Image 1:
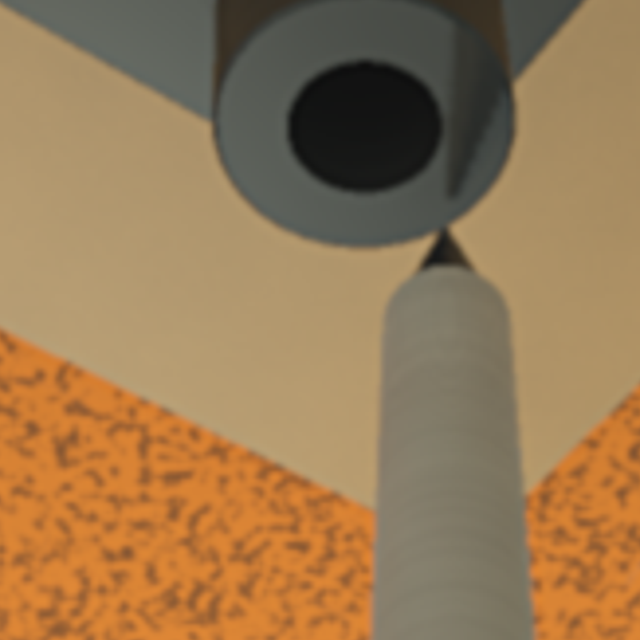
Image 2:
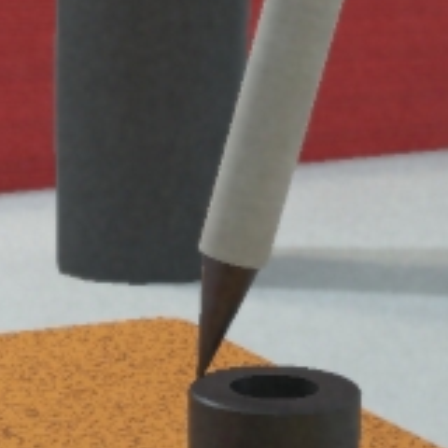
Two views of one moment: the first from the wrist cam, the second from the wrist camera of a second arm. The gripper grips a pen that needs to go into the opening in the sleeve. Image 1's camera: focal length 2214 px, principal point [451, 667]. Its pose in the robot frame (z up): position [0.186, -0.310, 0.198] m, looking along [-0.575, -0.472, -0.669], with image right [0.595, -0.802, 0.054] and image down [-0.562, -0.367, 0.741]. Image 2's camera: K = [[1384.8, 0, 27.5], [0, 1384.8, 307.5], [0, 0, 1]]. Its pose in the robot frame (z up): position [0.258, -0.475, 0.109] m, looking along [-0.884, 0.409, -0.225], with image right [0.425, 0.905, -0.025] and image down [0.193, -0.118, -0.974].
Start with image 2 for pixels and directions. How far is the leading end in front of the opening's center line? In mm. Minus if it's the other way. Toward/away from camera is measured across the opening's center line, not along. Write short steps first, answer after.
Image 2: leading end at [199, 377], opening at [274, 386]
Image 1: leading end at [445, 232], opening at [364, 128]
Let g be the gap along the axis, d the offset away from image 2's camera, and s the offset to the right in image 2
s ≈ -10.0 mm
In image 2 it looks 1.0 mm out along the axis: 0.96 g + 0.28 d + 0.01 s = 1.0
In image 1 it looks 5.8 mm across the axis (right is positive): -0.95 d - 0.33 s = 5.8
Solving: g = 1.9 mm, d = -2.6 mm
Answer: 2.6
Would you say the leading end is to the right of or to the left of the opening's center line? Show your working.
Leading end at [199, 377], opening at [274, 386]
Gap along the axis ≈ 1.9 mm
Pushed straight in, it lands at [199, 391]
Its miss has a component of 74.6 px to the left
Scale that way ≈ 7.49 px/mm
Offset = 74.6 / 7.49 = 10.0 mm
Answer: left
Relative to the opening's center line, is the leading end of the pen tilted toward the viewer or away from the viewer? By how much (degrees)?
3° away
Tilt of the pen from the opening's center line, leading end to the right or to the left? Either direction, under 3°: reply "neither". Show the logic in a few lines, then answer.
Leading end at [199, 377]
30 mm back along its center line: [258, 162]
If it were straight, that would be at [200, 154]
The difference has a component of 58.8 px to the right
At about 7.85 px/mm, that's 58.8 / 7.85 = 7.5 mm
Its rear end leans asin(7.5 / 30) = 14° that way, so its leading end points to the left
Answer: left
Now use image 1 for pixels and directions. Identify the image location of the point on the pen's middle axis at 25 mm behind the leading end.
[447, 374]
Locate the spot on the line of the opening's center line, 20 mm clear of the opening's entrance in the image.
[373, 294]
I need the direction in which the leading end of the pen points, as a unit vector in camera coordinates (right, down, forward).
[-0.01, -0.55, 0.83]
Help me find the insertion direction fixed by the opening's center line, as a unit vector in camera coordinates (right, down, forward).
[-0.05, -0.74, 0.67]
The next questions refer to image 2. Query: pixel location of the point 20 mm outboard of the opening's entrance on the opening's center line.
[276, 241]
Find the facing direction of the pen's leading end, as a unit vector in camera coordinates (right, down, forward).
[-0.22, 0.93, 0.30]
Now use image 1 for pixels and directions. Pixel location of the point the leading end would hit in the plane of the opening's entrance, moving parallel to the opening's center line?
[443, 217]
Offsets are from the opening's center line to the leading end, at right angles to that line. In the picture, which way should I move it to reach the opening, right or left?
left
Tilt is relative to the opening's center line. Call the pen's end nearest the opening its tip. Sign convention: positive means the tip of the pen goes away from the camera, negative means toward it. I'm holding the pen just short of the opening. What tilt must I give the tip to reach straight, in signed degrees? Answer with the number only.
-15
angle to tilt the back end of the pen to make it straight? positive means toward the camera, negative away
-15°
